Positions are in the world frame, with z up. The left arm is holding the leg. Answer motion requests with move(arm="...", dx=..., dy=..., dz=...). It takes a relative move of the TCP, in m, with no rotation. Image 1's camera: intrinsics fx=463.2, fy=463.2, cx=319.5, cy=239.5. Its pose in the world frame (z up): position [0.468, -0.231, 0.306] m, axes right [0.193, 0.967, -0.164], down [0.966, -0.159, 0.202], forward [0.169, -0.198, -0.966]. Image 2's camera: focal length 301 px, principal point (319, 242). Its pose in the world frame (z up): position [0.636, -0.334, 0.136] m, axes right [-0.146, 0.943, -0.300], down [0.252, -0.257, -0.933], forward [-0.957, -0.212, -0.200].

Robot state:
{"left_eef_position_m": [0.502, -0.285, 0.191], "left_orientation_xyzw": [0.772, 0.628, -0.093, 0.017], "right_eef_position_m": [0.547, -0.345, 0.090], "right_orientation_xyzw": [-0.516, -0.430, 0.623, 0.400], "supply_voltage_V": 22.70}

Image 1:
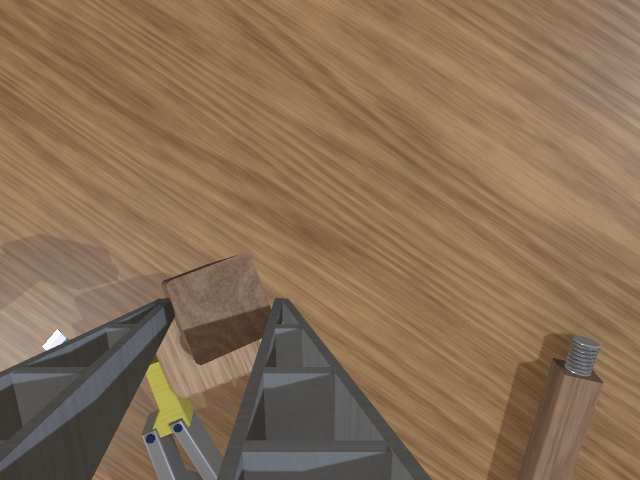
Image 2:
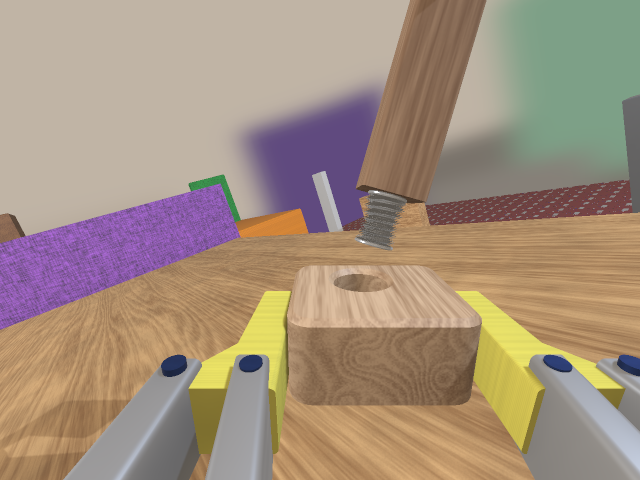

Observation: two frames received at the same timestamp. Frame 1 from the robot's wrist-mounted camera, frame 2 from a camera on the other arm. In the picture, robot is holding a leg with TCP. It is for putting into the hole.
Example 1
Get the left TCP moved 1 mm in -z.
move(arm="left", dx=0.000, dy=0.000, dz=-0.001)

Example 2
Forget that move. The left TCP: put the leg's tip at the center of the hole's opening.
move(arm="left", dx=0.024, dy=-0.006, dz=-0.003)

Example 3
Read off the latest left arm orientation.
[0.772, 0.628, -0.093, 0.017]
